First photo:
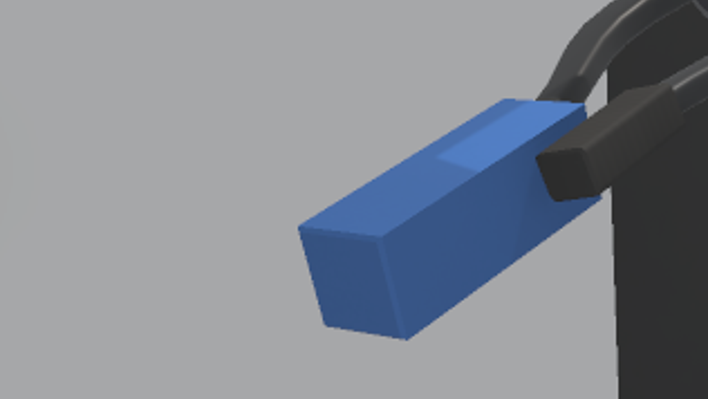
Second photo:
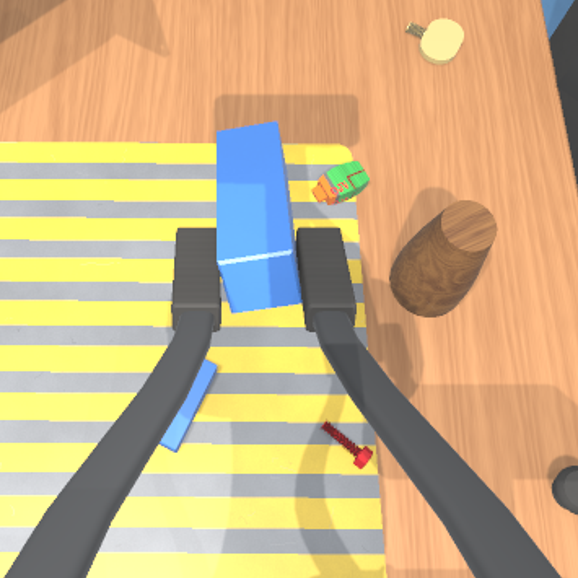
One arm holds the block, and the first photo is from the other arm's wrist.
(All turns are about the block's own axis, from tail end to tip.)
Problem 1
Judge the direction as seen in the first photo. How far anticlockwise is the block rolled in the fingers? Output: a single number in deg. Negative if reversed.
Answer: -11.7

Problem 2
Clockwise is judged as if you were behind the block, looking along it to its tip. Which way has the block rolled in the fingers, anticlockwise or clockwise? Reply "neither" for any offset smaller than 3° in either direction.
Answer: anticlockwise

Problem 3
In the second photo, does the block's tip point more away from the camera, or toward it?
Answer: away
